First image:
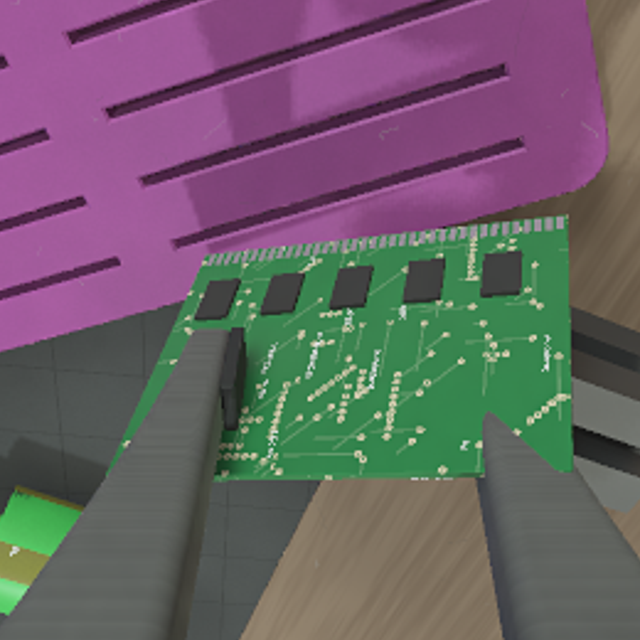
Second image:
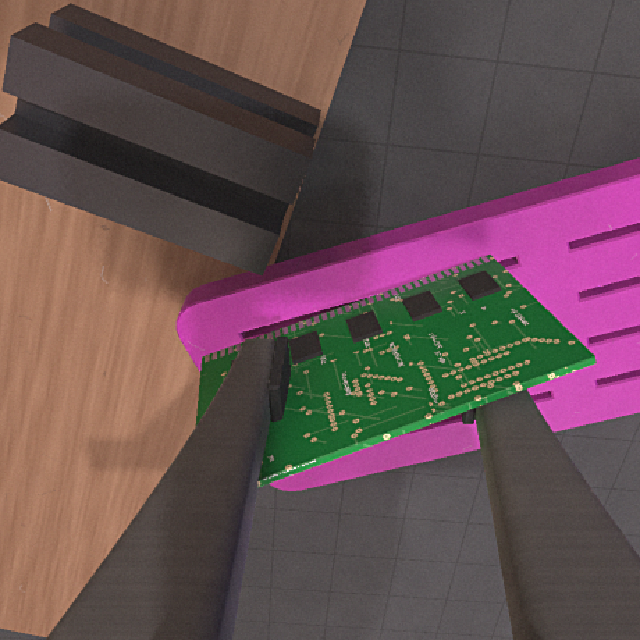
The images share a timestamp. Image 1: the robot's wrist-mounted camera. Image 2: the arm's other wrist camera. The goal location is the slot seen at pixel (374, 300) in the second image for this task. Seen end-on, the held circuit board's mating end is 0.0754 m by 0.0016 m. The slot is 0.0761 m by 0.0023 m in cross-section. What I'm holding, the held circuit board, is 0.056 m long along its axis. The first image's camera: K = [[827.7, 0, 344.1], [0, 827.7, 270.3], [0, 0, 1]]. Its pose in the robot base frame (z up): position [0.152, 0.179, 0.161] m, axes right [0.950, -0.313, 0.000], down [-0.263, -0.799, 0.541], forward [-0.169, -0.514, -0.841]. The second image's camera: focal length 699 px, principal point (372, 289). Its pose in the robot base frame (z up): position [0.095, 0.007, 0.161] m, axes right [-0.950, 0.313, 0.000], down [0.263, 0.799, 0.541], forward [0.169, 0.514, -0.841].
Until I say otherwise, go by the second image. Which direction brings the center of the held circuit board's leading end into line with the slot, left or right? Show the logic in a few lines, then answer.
Leading end at (348, 307), slot at (374, 300)
Gap along the axis ≈ 9.7 mm
Pushed straight in, it lands at (349, 286)
Its miss has a component of 25.5 px left
Scale that way ≈ 3.84 px/mm
Offset = 25.5 / 3.84 = 6.6 mm
Final answer: right

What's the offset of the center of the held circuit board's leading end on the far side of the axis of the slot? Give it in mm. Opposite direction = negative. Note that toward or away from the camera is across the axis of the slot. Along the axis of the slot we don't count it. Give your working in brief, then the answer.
The second image: leading end at (348, 307), slot at (374, 300)
The first image: leading end at (374, 238), slot at (342, 196)
Let g be the gap along the axis, d the offset away from the second image's camera, and s the offset to the right in the second image
s ≈ -6.7 mm
In the second image it looks 1.7 mm out along the axis: 0.55 g + 0.83 d + 0.03 s = 1.7
In the first image it looks 8.4 mm out along the axis: 0.46 g - 0.89 d - 0.02 s = 8.4
Solving: g = 9.8 mm, d = -4.2 mm
Final answer: -4.2

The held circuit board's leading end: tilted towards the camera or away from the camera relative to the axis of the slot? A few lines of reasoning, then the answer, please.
Leading end at (348, 307)
50 mm back along its center line: (389, 415)
If it were straight, that would be at (340, 457)
The difference has a component of 36.8 px towards the camera
At about 3.94 px/mm, that's 36.8 / 3.94 = 9.3 mm
Its back end leans asin(9.3 / 50) = 11° that way, so its leading end points away from the camera
Final answer: away

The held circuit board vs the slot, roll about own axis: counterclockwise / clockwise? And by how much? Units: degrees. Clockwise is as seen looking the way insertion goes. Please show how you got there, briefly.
Across its leading end, its midline runs from (209, 356) to (484, 258)
Matched to the slot, that would run from (211, 361) to (483, 253)
So it's rolled about 2° clockwise
Final answer: clockwise, 2 degrees

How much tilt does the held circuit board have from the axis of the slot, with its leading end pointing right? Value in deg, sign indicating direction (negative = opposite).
-10

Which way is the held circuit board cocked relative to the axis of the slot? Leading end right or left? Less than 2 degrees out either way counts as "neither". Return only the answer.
left

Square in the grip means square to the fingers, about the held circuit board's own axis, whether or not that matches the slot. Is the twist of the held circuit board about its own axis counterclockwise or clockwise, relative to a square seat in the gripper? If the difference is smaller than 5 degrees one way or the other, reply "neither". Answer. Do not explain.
counterclockwise
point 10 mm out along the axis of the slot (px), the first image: (341, 220)
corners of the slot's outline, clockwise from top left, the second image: (243, 332), (513, 258), (515, 266), (246, 339)
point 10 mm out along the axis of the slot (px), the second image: (375, 322)
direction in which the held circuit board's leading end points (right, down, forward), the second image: [-0.18, -0.37, 0.91]
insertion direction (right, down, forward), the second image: [0.00, -0.54, 0.84]
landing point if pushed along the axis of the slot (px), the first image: (373, 215)

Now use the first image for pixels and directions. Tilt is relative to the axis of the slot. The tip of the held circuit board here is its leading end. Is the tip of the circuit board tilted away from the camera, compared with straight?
No

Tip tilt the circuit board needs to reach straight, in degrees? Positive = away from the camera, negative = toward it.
+10°
